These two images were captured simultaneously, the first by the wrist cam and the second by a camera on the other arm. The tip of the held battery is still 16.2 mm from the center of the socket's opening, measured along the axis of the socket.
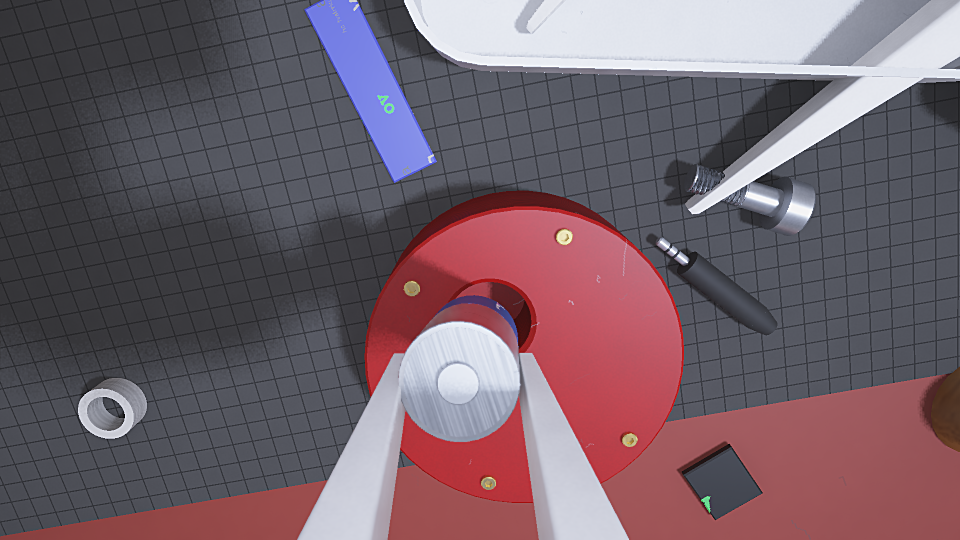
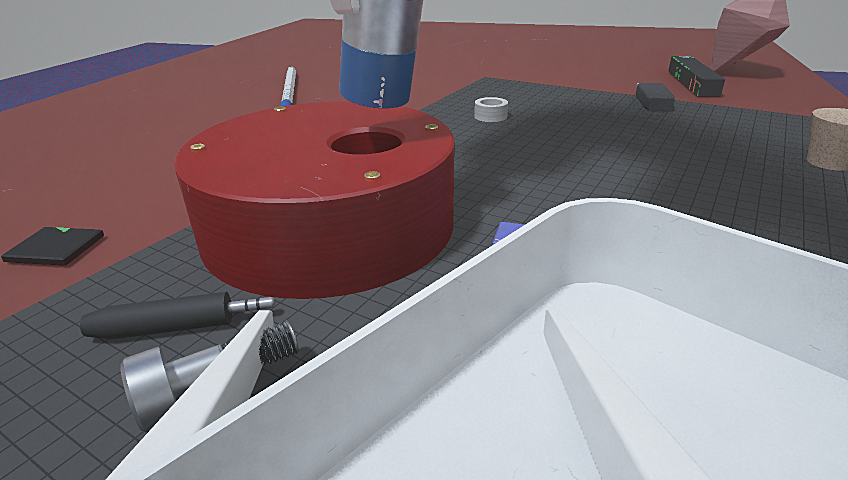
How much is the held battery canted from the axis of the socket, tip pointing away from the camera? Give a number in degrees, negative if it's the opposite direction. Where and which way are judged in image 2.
6

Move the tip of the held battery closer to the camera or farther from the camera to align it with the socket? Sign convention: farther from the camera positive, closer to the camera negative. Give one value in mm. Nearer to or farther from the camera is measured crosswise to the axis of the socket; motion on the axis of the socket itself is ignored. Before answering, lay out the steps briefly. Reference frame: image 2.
Image 2: tip at (374, 94), socket at (366, 139)
Image 1: tip at (473, 339), socket at (489, 323)
Let g be the gap along the axis, d the offset away from image 2's camera, and s the offset to the right in image 2
s ≈ 4.4 mm
In image 2 it looks 16.1 mm out along the axis: 0.94 g + 0.34 d = 16.1
In image 1 it looks -4.9 mm across the axis (right is positive): -0.68 d - 0.73 s = -4.9
Solving: g = 16.2 mm, d = 2.5 mm
Answer: -2.5

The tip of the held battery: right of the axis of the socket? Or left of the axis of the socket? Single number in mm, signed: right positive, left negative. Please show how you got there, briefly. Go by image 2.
Tip at (374, 94), socket at (366, 139)
Gap along the axis ≈ 16.2 mm
Pushed straight in, it lands at (377, 136)
Its miss has a component of 11.7 px right
Scale that way ≈ 2.63 px/mm
Offset = 11.7 / 2.63 = 4.4 mm
Answer: 4.4

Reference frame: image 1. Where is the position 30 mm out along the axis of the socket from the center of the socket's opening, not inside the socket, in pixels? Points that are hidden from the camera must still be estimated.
(491, 361)

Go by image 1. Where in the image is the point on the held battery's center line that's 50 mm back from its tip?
(458, 382)

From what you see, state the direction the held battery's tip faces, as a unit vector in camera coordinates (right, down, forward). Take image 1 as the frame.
[0.05, -0.07, 1.00]

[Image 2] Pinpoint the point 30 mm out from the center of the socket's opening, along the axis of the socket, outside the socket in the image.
(359, 57)

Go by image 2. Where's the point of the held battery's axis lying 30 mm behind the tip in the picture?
(382, 8)

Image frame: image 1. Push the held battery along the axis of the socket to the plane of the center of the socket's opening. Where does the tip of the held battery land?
(473, 320)
